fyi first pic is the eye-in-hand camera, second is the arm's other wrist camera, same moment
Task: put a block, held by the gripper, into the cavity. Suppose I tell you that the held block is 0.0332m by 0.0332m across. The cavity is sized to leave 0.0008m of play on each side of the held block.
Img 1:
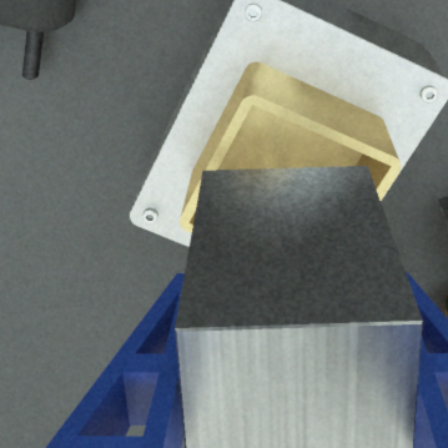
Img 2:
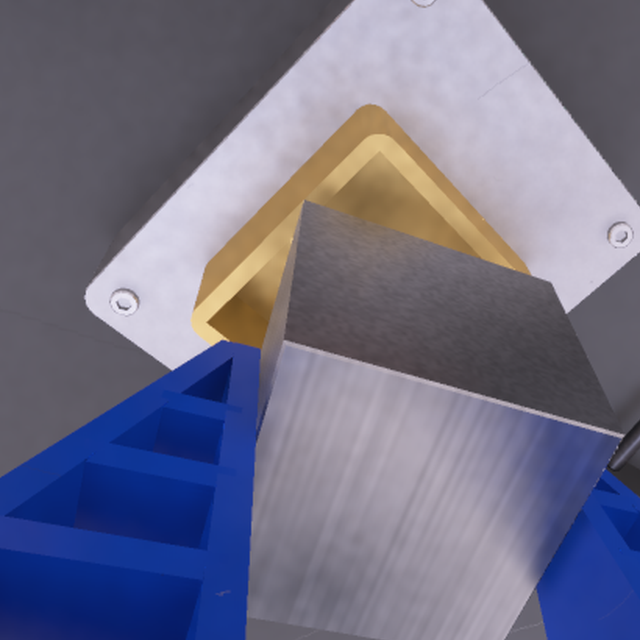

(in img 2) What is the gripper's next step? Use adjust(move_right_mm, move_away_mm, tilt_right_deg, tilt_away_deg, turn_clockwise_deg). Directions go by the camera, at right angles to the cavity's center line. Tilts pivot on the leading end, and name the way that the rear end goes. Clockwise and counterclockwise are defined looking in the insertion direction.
adjust(-1.1, 0.7, 2, -1, 27)
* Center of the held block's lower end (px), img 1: (286, 236)
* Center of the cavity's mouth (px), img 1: (287, 195)
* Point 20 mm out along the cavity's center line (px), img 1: (290, 263)
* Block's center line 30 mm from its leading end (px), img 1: (296, 376)
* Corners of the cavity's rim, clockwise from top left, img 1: (252, 104), (391, 166), (319, 276), (188, 223)
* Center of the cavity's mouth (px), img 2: (379, 321)
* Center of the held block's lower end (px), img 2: (391, 352)
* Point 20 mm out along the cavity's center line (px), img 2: (389, 388)
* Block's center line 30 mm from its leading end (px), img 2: (403, 488)
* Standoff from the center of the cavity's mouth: 11.7 mm
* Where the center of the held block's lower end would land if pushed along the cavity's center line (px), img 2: (385, 315)
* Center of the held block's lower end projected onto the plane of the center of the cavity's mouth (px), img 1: (285, 199)

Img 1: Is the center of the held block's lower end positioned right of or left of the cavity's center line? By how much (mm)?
Left, 0.6 mm

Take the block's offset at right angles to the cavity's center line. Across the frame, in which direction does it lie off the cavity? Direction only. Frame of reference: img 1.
left
